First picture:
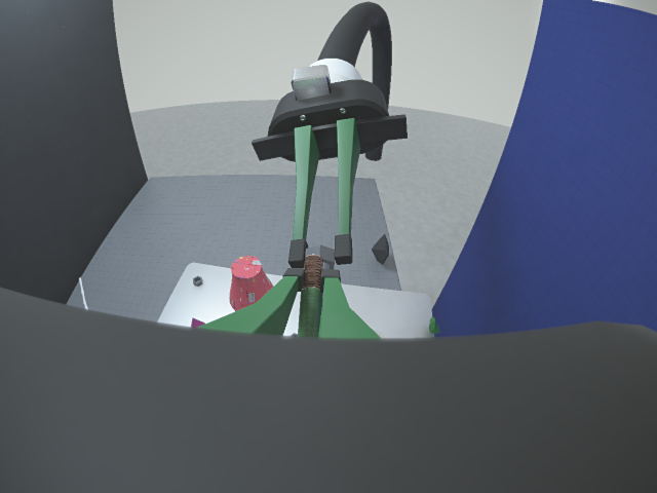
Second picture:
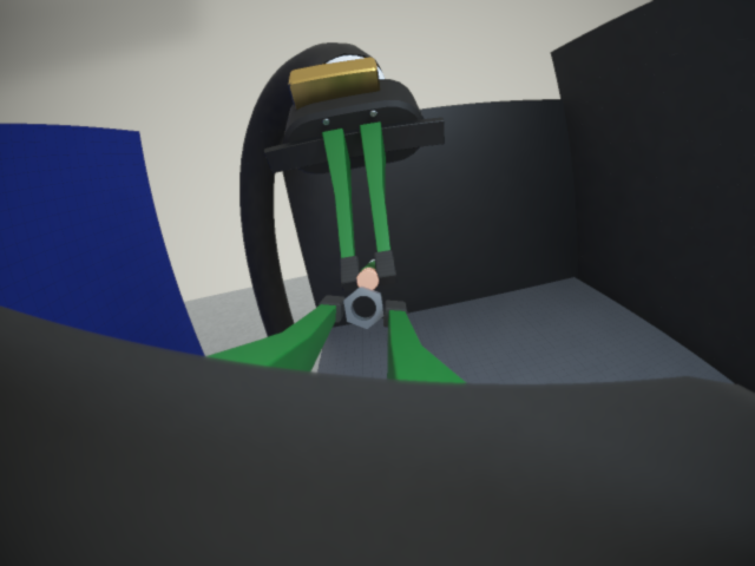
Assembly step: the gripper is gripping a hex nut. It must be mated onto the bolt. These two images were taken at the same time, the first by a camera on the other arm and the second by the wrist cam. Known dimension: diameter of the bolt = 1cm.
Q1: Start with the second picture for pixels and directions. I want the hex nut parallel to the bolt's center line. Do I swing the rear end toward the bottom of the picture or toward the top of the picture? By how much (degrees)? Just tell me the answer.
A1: Down, 3°

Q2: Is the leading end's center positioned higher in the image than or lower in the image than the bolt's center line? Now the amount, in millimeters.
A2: Lower, 11.1 mm

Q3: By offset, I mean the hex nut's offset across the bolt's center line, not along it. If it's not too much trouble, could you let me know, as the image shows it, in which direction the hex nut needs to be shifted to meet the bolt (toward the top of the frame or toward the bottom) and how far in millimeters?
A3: Toward the top of the frame, 11.1 mm
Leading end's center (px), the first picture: x=319, y=266
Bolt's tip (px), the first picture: x=314, y=259
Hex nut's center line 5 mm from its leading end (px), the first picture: x=320, y=258
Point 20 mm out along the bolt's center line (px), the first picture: x=316, y=228
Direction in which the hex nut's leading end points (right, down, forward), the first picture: [-0.02, 0.86, -0.52]
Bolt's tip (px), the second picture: x=367, y=280
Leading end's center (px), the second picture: x=364, y=305
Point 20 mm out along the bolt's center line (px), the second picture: x=364, y=286
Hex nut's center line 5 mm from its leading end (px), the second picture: x=364, y=307
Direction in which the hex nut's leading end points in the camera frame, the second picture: [0.02, -0.06, 1.00]
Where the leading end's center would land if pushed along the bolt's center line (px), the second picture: x=365, y=305
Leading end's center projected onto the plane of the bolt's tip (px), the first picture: x=319, y=269

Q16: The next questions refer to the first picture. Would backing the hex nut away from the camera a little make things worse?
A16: Yes

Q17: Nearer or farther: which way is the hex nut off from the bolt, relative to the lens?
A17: Farther
